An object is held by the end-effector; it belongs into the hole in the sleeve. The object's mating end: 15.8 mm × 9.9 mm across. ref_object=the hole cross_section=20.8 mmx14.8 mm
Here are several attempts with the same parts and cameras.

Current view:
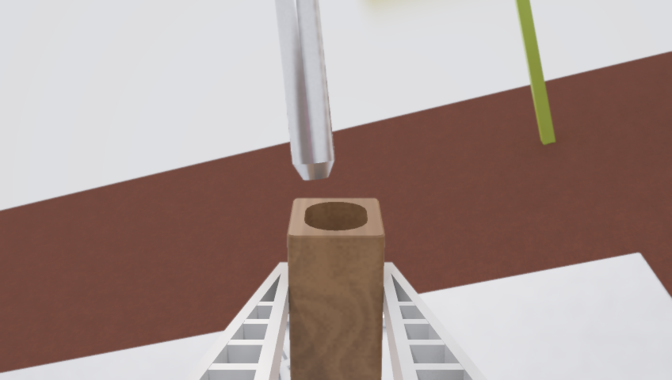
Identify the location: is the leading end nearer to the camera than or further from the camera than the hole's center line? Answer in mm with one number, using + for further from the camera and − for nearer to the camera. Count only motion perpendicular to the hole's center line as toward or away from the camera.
2
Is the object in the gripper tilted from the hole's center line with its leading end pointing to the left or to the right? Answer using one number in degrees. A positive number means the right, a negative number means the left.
6
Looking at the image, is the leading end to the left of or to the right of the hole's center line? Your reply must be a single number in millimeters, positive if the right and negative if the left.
-5
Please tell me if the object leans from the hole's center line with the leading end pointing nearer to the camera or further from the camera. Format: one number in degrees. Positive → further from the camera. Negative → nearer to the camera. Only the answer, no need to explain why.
-10
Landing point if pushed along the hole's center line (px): x=316, y=213

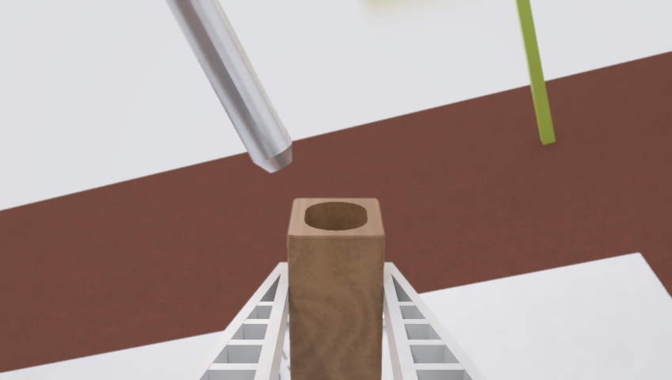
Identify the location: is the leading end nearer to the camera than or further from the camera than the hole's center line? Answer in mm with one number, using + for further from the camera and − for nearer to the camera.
0
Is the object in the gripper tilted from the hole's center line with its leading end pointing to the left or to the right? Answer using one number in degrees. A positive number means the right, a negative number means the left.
26
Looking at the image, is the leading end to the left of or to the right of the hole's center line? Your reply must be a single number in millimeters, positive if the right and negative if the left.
-13
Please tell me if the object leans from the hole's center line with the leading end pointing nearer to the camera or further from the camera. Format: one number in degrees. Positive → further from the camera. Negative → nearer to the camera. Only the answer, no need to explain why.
1
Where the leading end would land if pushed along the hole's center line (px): x=281, y=216
